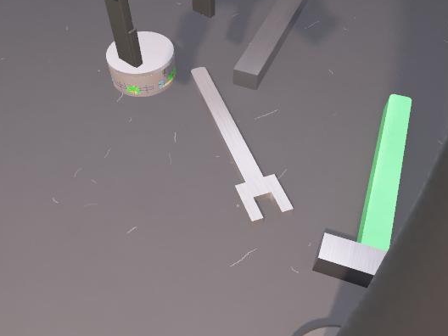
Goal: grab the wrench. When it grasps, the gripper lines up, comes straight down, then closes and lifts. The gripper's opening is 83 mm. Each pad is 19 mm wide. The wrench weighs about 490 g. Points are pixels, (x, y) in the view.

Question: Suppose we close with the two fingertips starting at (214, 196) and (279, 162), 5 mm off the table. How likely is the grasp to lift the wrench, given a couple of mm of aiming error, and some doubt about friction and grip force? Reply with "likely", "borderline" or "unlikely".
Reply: borderline
